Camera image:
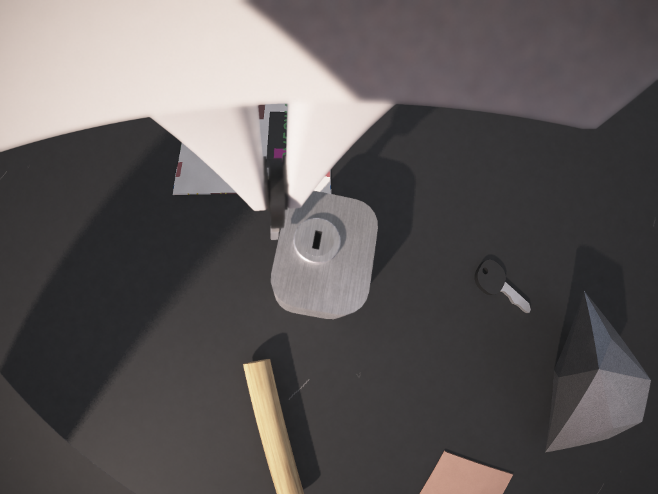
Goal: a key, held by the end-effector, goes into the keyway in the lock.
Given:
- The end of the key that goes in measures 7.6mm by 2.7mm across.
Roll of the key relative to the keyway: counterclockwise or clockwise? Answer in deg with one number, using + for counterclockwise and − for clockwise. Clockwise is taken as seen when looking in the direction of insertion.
16
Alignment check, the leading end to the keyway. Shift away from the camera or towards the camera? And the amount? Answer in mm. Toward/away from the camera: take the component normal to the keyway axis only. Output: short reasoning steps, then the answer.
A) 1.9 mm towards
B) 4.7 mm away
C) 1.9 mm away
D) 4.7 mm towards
Leading end at x=274, y=237, keyway at x=317, y=239
Gap along the axis ≈ 4.4 mm
Pushed straight in, it lands at x=274, y=240
Its miss has a component of 4.5 px towards the camera
Scale that way ≈ 2.39 px/mm
Offset = 4.5 / 2.39 = 1.9 mm
Final answer: C
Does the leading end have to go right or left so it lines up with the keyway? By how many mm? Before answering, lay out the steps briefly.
Leading end at x=274, y=237, keyway at x=317, y=239
Gap along the axis ≈ 4.4 mm
Pushed straight in, it lands at x=274, y=240
Its miss has a component of 42.3 px left
Scale that way ≈ 2.49 px/mm
Offset = 42.3 / 2.49 = 17.0 mm
Final answer: right, 17.0 mm
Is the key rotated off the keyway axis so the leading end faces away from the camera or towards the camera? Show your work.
If it were straight, the key would be seen about 17° from end-on
It's seen about 21° from end-on
Its rear end leans 21 - 17 = 4° away from the camera, so its leading end points towards the camera
Final answer: towards
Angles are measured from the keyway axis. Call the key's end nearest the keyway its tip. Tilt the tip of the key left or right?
Right
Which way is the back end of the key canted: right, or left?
It's canted right.
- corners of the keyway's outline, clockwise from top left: x=315, y=230, x=322, y=231, x=319, y=249, x=311, y=248
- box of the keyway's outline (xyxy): [311, 230, 322, 249]
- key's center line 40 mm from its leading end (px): x=276, y=186
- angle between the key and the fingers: 5°
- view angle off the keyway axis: 17°
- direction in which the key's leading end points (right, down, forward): [-0.16, 0.33, 0.93]
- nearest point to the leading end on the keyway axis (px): x=318, y=236
